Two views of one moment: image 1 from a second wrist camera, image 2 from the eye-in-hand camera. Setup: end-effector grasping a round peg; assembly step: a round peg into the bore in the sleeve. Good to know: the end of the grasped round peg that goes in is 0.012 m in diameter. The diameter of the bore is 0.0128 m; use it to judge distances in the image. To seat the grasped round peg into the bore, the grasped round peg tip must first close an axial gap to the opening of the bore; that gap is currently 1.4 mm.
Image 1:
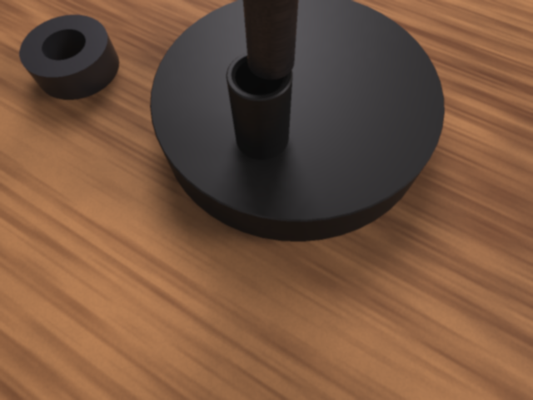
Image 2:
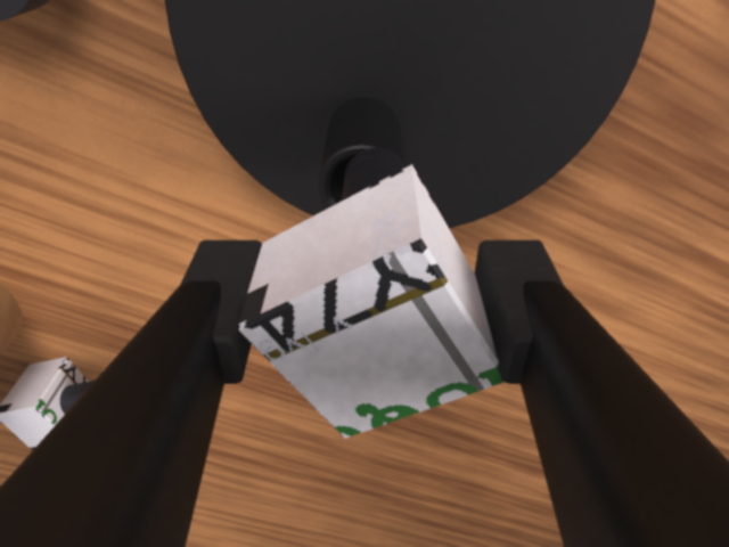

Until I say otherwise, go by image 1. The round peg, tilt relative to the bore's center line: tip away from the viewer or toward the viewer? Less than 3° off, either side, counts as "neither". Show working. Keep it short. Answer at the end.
If it were straight, the round peg would be seen about 46° from end-on
It's seen about 46° from end-on
Its back end leans 46 - 46 = 0°
Final answer: neither
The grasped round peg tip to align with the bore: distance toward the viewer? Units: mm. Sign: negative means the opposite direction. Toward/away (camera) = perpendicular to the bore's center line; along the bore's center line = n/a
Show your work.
Image 1: tip at (271, 61), bore at (259, 73)
Image 2: tip at (376, 178), bore at (362, 188)
Let g be the gap along the axis, d the offset away from image 1's camera, and s the offset to the right in image 1
s ≈ 3.1 mm
In image 1 it looks 2.8 mm out along the axis: 0.7 g + 0.71 d - 0.02 s = 2.8
In image 2 it looks -2.1 mm out along the axis: 0.46 g - 0.87 d - 0.16 s = -2.1
Solving: g = 1.4 mm, d = 2.6 mm
Final answer: 2.6
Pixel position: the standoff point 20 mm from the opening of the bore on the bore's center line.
(256, 3)
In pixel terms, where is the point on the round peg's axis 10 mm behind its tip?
(270, 29)
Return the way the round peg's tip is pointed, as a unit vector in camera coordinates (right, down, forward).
[0.02, 0.44, 0.90]
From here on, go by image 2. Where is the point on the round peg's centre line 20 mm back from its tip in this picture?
(376, 234)
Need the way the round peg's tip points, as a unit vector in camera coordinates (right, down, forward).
[0.02, -0.60, 0.80]
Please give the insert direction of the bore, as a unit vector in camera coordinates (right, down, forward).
[0.02, -0.60, 0.80]
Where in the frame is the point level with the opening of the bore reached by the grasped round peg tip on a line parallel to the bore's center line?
(376, 174)
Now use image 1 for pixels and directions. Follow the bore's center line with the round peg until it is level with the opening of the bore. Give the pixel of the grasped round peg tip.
(271, 65)
